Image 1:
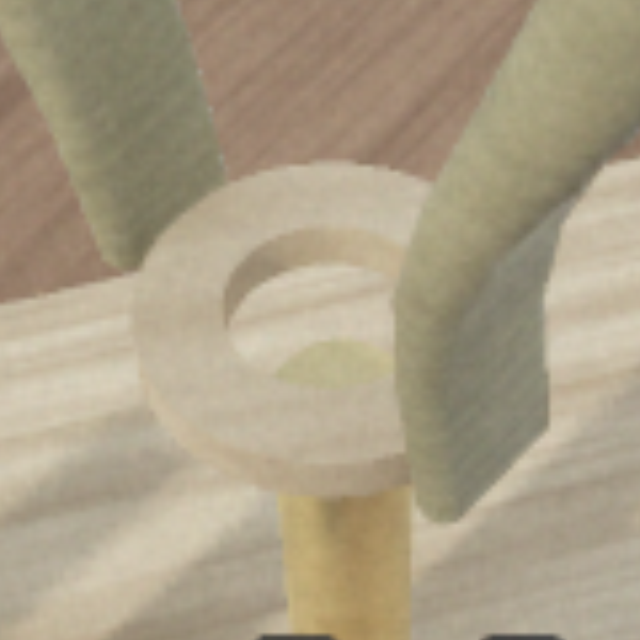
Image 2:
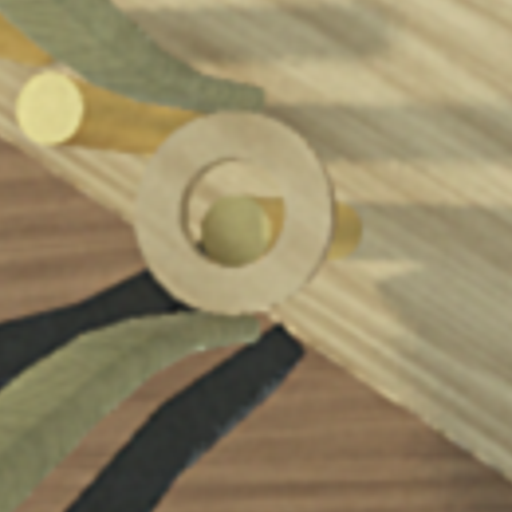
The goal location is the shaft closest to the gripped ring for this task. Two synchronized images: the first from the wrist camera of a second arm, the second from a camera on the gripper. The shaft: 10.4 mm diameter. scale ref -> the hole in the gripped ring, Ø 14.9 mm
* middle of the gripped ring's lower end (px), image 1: [330, 342]
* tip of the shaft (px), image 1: [340, 398]
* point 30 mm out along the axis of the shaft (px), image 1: [328, 111]
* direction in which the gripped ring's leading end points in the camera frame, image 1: [-0.01, 0.61, 0.79]
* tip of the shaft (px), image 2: [235, 231]
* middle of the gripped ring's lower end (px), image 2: [239, 214]
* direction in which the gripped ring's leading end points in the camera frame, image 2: [0.19, 0.05, 0.98]
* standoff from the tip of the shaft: 2.8 mm
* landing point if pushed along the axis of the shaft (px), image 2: [246, 214]
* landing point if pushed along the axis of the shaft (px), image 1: [331, 364]
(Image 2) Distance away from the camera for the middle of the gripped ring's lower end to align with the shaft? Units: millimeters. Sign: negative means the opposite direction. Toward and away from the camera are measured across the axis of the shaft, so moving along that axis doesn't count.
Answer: 1.7
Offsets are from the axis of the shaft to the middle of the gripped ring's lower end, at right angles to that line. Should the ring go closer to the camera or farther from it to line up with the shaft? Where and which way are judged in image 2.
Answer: Farther
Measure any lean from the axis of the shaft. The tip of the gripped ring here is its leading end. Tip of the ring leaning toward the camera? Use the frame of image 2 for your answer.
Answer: No
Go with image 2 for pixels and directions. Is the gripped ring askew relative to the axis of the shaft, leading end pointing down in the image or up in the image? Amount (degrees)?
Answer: down, 2°
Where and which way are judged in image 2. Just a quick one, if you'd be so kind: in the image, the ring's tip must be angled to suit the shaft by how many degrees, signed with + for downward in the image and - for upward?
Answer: -2°
